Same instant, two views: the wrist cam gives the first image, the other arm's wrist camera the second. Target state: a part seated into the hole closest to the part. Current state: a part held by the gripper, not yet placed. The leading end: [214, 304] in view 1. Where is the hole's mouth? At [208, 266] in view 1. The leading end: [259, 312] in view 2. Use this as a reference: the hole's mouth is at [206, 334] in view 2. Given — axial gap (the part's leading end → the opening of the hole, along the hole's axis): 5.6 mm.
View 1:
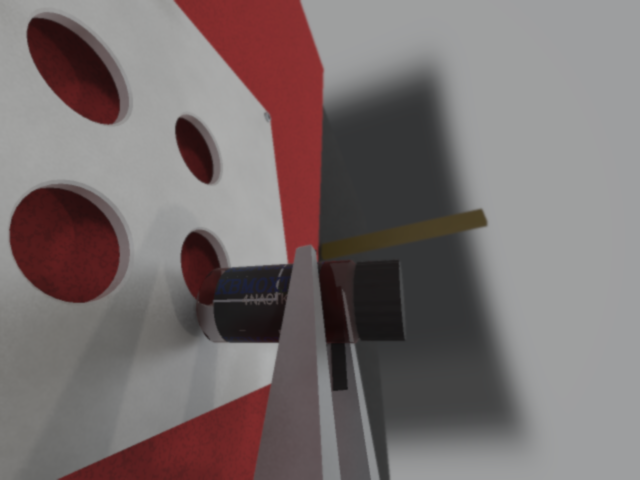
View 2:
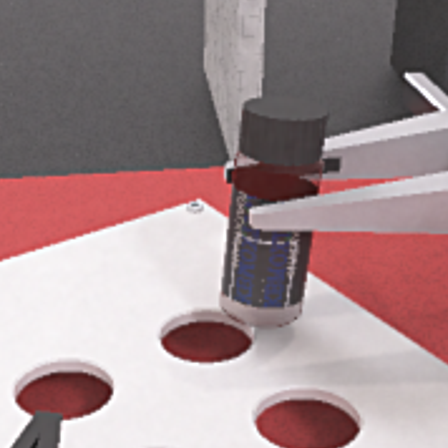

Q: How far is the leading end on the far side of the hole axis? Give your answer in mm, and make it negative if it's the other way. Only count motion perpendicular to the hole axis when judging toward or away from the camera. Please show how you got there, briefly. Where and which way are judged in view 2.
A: View 2: leading end at [259, 312], hole at [206, 334]
View 1: leading end at [214, 304], hole at [208, 266]
Let g be the gap along the axis, d the offset away from view 2's camera, and s the offset to the right in view 2
s ≈ 15.5 mm
In view 2 it looks 6.4 mm out along the axis: 0.83 g + 0.55 d - 0.02 s = 6.4
In view 1 it looks 12.7 mm across the axis (down is positive): 0.77 d + 0.64 s = 12.7
Solving: g = 5.7 mm, d = 3.6 mm
Final answer: 3.6

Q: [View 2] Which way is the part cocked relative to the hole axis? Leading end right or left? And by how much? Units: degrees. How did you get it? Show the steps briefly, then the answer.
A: Leading end at [259, 312]
50 mm back along its center line: [280, 146]
If it were straight, that would be at [266, 153]
The difference has a component of 15.3 px right
At about 3.77 px/mm, that's 15.3 / 3.77 = 4.1 mm
Its rear end leans asin(4.1 / 50) = 5° that way, so its leading end points left
Final answer: Left, 5°

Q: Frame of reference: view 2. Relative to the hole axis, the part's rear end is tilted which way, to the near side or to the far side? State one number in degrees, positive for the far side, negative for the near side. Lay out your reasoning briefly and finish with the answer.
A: Leading end at [259, 312]
50 mm back along its center line: [280, 146]
If it were straight, that would be at [266, 153]
The difference has a component of 8.7 px to the far side
At about 1.55 px/mm, that's 8.7 / 1.55 = 5.6 mm
Its rear end leans asin(5.6 / 50) = 6° that way, so its leading end points to the near side
Final answer: 6
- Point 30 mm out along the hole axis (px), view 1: [284, 249]
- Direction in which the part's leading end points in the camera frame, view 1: [-0.96, 0.08, 0.26]
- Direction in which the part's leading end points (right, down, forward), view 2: [-0.05, 0.86, 0.50]
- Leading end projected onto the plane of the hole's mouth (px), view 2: [259, 328]
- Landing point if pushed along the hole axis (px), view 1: [200, 307]
